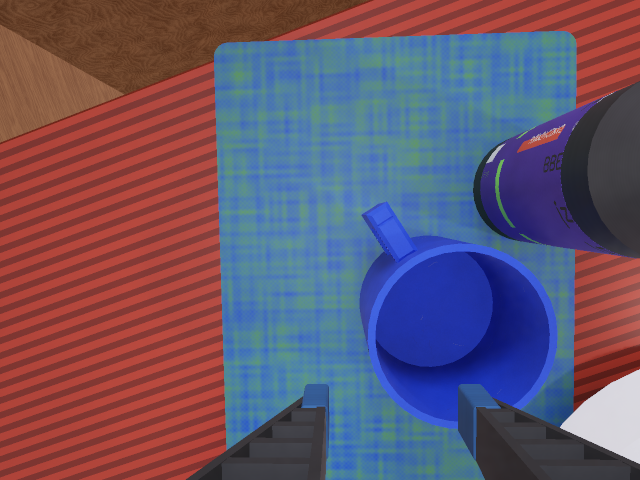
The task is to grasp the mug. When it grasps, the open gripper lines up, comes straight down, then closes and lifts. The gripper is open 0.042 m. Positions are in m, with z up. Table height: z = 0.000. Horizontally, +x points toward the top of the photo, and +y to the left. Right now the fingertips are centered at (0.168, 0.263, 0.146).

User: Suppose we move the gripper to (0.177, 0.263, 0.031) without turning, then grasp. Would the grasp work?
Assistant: Yes.

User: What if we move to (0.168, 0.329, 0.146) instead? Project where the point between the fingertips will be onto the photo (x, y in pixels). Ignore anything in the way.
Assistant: (194, 404)

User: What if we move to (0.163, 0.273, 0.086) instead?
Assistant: (356, 364)

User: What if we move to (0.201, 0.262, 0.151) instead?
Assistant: (400, 312)

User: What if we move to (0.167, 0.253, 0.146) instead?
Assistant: (426, 413)
